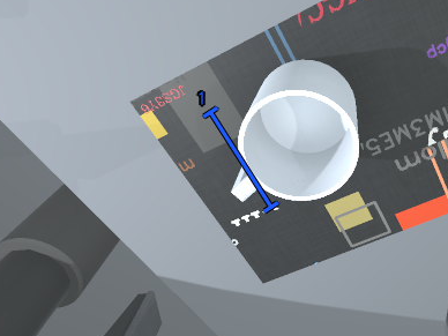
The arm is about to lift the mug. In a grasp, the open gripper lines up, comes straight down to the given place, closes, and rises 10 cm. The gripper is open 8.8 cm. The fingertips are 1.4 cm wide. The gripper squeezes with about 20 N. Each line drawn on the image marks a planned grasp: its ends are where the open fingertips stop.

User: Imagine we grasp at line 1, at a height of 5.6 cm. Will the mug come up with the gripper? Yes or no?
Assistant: Yes
